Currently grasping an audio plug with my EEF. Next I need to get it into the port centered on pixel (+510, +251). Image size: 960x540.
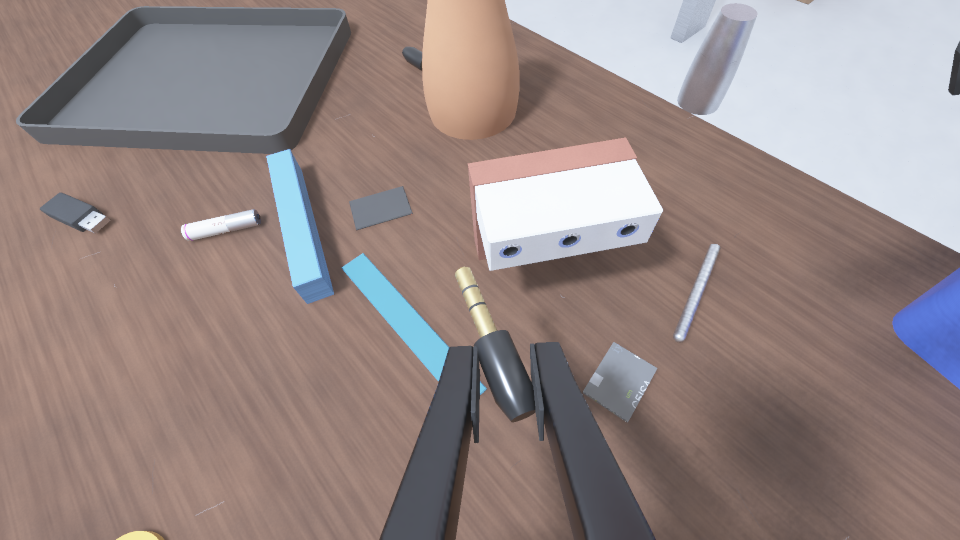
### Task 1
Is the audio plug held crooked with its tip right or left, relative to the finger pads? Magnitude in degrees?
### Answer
left, 20°
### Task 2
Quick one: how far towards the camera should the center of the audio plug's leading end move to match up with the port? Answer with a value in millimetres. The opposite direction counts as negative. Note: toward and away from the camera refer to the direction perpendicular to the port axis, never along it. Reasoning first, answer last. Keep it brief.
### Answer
Tip at (461, 270), port at (510, 251)
Gap along the axis ≈ 19.6 mm
Pushed straight in, it lands at (454, 229)
Its miss has a component of 34.2 px closer to the camera
Scale that way ≈ 1.38 px/mm
Offset = 34.2 / 1.38 = 24.8 mm
Final answer: -24.8
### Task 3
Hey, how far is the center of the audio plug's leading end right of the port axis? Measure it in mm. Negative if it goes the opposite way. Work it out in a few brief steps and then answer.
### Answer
Tip at (461, 270), port at (510, 251)
Gap along the axis ≈ 19.6 mm
Pushed straight in, it lands at (454, 229)
Its miss has a component of 49.8 px left
Scale that way ≈ 2.36 px/mm
Offset = 49.8 / 2.36 = 21.1 mm
Final answer: -21.1
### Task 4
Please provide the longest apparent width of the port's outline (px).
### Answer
15 px
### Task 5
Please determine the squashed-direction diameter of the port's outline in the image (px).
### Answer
8 px
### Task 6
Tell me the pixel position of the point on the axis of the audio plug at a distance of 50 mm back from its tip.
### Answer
(514, 395)
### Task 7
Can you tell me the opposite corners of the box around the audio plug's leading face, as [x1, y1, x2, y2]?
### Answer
[456, 266, 467, 273]
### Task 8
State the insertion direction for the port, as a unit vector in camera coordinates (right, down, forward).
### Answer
[-0.18, -0.83, 0.53]
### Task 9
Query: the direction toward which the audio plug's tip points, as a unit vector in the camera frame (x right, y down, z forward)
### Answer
[-0.35, -0.79, 0.51]
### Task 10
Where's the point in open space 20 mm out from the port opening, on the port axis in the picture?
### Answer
(521, 289)
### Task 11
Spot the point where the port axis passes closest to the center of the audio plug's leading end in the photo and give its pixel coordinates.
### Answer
(520, 288)
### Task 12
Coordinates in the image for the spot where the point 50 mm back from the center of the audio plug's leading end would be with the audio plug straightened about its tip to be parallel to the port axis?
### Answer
(487, 403)
